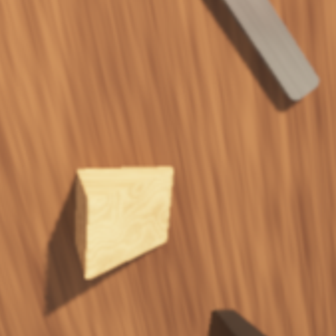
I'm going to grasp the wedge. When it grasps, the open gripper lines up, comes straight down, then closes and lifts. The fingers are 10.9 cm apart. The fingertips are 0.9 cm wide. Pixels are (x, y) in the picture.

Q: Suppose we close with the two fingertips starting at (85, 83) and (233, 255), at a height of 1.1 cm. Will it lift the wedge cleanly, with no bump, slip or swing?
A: No
